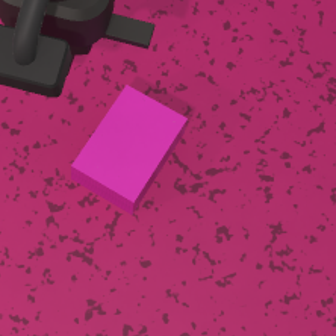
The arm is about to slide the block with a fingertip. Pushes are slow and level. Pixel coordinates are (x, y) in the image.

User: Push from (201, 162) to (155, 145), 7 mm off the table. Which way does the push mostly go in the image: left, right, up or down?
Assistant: left

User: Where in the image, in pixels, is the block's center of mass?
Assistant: (129, 149)

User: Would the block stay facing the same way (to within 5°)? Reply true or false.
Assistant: false
